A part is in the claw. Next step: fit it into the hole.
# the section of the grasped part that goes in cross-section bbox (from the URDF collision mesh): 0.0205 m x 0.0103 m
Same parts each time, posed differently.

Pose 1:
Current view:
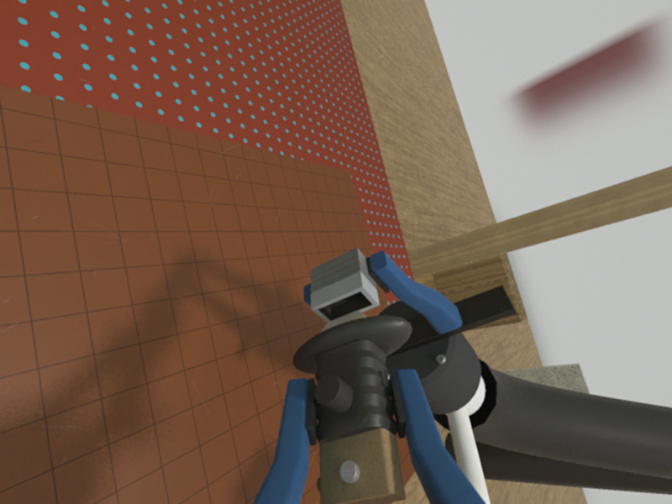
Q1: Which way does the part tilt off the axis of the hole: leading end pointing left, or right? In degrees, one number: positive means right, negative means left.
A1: 0

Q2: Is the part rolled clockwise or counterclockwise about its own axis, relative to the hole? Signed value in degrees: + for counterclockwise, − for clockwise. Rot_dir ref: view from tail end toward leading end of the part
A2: 0

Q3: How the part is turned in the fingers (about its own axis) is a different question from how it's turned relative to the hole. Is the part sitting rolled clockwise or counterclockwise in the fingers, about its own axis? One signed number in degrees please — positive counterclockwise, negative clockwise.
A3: 28
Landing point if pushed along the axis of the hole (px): (346, 306)

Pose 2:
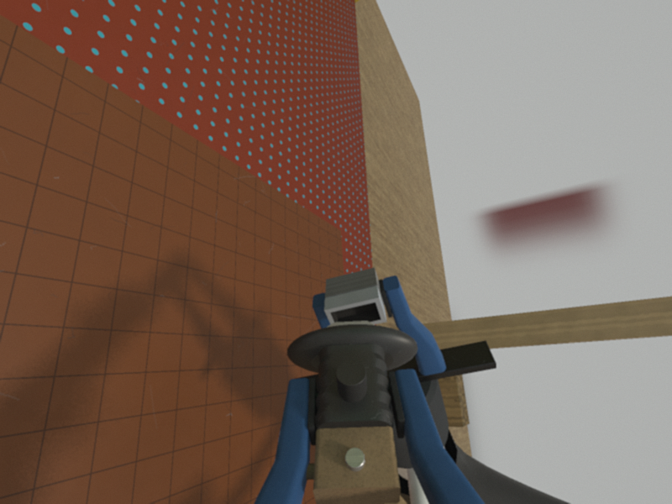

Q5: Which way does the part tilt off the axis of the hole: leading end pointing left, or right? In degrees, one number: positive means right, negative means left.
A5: 0

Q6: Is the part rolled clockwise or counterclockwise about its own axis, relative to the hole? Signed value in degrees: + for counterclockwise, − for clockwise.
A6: -13

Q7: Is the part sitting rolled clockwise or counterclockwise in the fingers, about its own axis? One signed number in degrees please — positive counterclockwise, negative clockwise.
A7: 0
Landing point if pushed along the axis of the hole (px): (350, 309)

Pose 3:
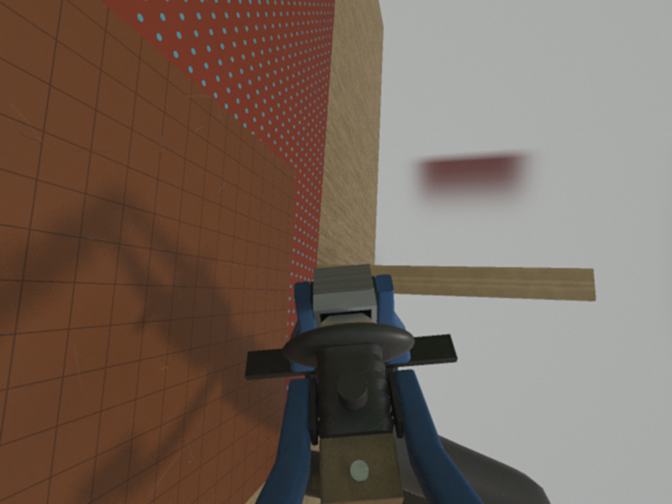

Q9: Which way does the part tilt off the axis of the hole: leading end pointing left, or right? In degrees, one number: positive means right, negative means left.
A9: 0

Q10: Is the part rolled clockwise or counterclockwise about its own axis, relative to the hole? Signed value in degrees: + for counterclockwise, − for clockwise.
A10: 0

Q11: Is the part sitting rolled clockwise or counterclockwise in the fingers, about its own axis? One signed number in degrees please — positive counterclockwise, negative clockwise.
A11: 0
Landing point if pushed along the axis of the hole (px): (346, 319)

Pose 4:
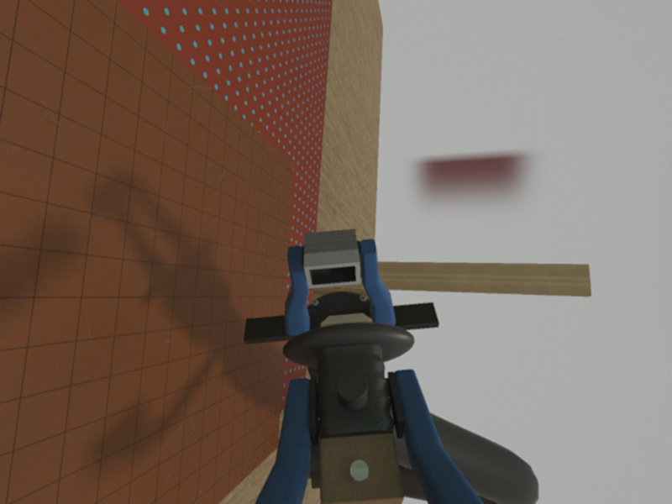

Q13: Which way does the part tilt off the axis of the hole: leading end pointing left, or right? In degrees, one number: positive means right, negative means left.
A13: 0

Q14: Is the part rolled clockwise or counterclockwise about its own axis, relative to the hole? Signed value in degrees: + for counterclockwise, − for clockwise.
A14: 0

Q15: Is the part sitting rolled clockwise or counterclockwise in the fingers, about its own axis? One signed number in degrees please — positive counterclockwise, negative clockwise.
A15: 0
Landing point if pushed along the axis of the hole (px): (342, 274)

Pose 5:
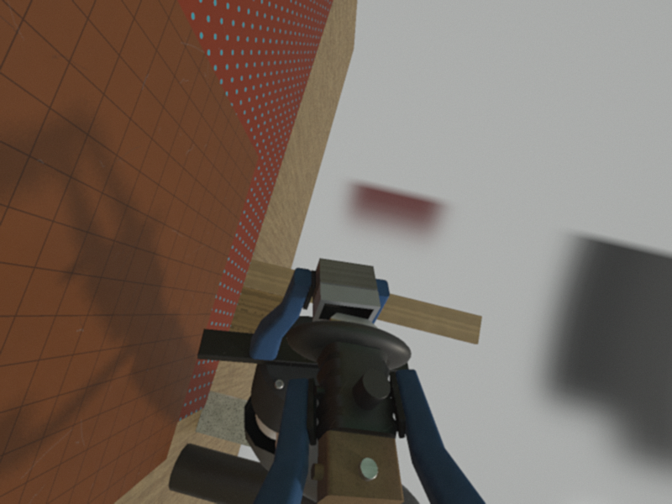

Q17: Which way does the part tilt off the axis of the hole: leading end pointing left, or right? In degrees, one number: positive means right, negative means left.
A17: 2

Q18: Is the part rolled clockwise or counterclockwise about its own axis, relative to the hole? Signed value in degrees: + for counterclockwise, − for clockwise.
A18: -6

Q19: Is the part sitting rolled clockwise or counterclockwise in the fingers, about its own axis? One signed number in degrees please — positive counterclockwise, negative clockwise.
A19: -25
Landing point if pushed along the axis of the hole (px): (349, 316)

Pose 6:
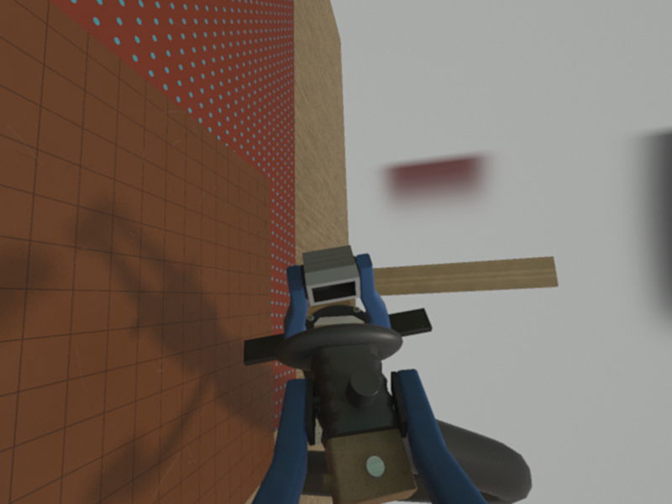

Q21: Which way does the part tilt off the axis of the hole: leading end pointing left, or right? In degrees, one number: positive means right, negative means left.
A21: -2

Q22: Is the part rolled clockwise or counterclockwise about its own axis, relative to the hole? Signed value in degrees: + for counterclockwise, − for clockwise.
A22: -13

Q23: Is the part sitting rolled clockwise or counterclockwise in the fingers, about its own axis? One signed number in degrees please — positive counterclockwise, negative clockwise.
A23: -13
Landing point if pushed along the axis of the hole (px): (327, 279)

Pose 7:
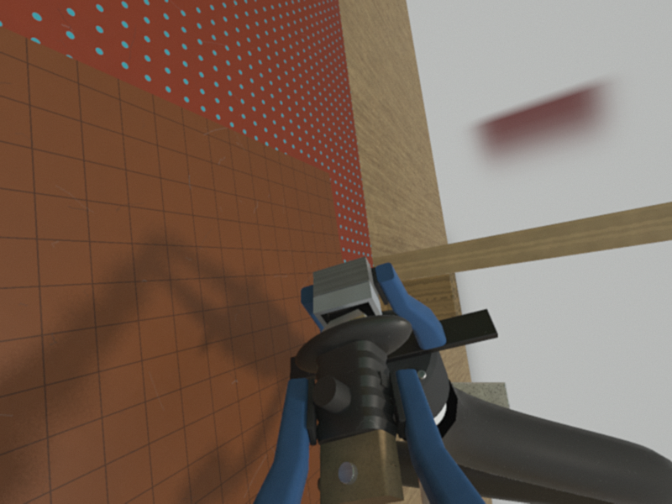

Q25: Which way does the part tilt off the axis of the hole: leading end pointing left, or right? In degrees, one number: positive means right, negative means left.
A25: 1

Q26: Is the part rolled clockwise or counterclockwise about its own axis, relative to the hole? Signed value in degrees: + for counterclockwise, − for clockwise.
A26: 14

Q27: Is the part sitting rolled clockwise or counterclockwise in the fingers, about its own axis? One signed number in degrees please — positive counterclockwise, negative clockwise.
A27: 31
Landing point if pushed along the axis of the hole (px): (348, 315)

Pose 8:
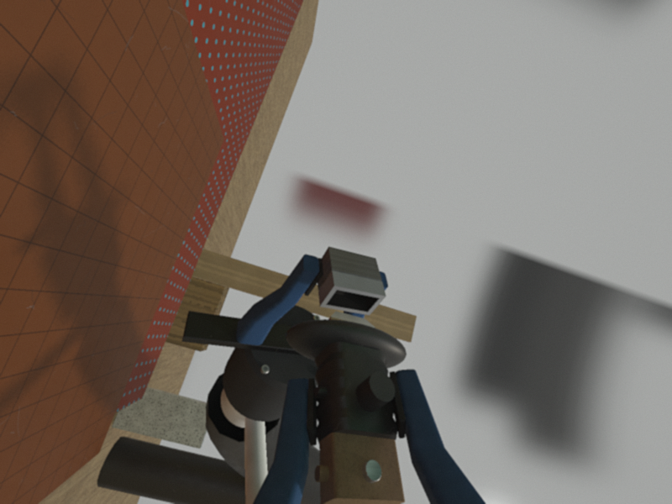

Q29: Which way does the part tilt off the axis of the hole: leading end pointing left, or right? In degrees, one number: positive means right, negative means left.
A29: 4

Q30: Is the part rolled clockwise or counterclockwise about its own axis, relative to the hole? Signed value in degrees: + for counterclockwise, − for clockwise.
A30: -2

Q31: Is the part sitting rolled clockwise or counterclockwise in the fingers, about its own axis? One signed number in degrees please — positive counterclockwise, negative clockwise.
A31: -32
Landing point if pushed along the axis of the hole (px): (343, 299)
